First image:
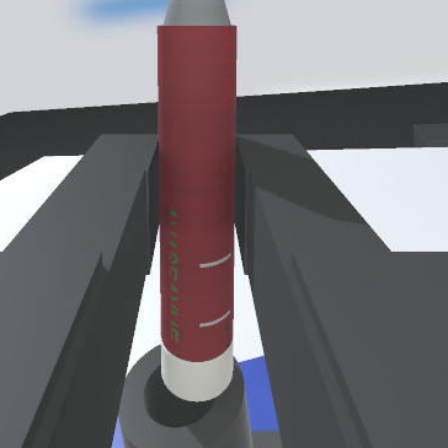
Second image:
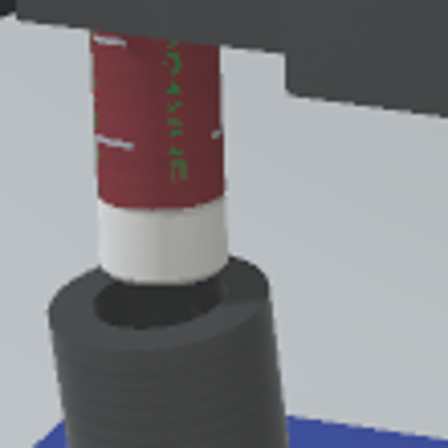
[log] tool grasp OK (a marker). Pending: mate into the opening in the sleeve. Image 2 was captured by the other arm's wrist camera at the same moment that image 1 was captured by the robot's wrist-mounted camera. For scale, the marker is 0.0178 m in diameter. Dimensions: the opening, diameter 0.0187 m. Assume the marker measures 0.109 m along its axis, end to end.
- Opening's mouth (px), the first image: [181, 387]
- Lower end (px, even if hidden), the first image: [197, 370]
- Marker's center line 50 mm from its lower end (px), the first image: [197, 178]
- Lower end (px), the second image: [164, 267]
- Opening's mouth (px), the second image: [158, 297]
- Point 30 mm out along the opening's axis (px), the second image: [130, 93]
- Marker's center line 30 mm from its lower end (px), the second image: [155, 57]
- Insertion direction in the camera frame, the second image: [0.13, 0.96, 0.25]
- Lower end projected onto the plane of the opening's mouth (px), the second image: [167, 283]
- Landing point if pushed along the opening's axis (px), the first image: [198, 379]
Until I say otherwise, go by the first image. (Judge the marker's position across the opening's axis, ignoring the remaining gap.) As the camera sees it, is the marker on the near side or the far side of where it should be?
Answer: the far side
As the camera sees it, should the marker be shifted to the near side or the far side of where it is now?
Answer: the near side
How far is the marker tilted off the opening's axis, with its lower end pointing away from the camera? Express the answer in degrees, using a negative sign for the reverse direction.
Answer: 1
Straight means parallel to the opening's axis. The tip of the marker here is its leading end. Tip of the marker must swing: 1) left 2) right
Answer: 2
